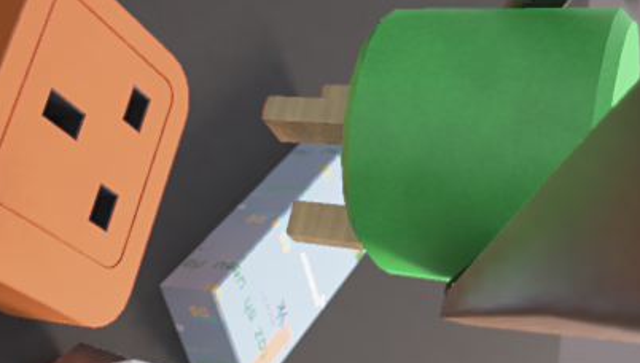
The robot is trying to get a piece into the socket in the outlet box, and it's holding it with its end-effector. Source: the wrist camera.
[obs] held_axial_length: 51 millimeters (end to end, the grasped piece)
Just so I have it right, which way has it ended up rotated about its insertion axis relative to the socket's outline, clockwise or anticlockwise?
Anticlockwise

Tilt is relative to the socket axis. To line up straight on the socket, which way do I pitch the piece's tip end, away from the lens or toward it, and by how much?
Away from the lens, 7.8°

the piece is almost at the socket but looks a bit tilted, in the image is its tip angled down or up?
its tip is angled up.

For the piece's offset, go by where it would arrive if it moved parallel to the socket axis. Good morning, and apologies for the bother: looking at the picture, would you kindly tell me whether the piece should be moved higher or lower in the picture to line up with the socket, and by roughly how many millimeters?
Higher, by 2.0 mm

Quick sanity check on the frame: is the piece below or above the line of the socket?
Below

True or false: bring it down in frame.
False

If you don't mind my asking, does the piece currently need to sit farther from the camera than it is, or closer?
closer

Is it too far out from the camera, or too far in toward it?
Too far out from the camera, 3.8 mm.

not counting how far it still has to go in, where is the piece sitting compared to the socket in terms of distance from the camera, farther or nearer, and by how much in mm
farther, 3.8 mm
